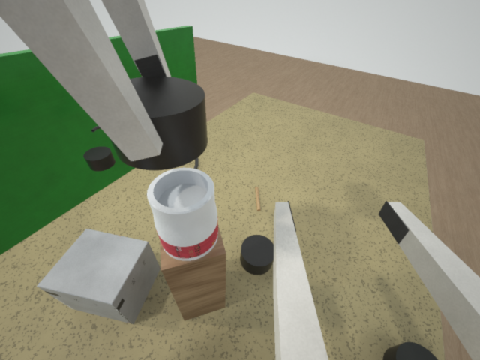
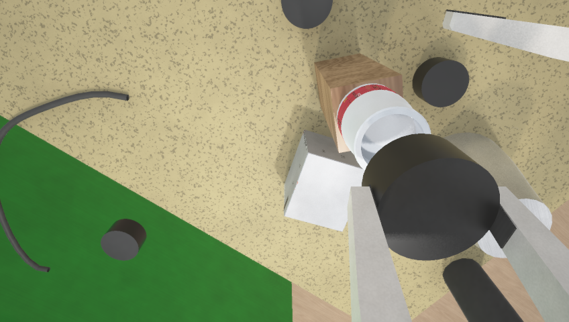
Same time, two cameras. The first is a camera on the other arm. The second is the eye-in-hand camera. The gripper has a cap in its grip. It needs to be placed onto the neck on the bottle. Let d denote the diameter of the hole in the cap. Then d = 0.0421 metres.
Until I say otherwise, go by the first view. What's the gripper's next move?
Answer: Move the cap 4.4 mm right and 1.6 mm closer to the camera. Then guide it straight on.
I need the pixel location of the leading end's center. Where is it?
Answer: (163, 142)
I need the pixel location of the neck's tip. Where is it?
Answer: (181, 187)
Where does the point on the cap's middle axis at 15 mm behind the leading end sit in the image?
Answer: (157, 116)
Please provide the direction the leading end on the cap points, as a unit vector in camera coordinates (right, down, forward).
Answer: [-0.06, 0.72, 0.69]
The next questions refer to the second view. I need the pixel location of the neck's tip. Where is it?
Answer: (392, 144)
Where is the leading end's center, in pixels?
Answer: (412, 181)
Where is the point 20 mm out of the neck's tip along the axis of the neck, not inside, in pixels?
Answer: (405, 159)
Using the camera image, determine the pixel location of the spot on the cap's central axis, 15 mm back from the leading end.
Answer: (425, 198)
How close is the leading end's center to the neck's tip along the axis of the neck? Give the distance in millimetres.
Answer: 33.2 mm
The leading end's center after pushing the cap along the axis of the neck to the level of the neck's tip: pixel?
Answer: (390, 152)
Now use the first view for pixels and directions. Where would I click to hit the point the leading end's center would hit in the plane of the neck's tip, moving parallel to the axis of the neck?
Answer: (173, 187)
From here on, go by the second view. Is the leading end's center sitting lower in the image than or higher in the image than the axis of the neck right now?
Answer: lower
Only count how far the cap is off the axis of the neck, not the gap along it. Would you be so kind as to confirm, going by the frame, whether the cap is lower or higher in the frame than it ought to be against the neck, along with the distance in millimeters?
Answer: Lower, 4.7 mm
